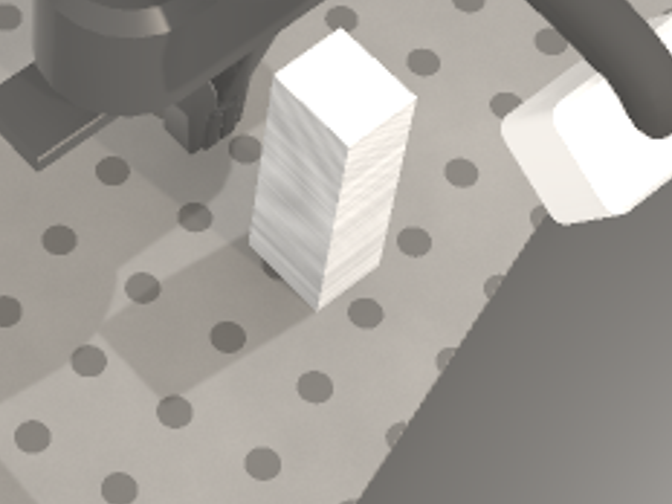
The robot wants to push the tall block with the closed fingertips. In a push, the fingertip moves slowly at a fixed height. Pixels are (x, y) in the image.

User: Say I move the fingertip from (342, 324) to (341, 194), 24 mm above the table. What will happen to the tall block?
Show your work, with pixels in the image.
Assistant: In the image, it goes mostly up.
The center of mass is at (328, 174). Projected to the push's height, it's at (322, 205).
The push's line passes right of the center of mass.
Pushing up, right of the center of mass, turns it counterclockwise.
Answer: It slides, and turns counterclockwise by about 40° (seen from above).
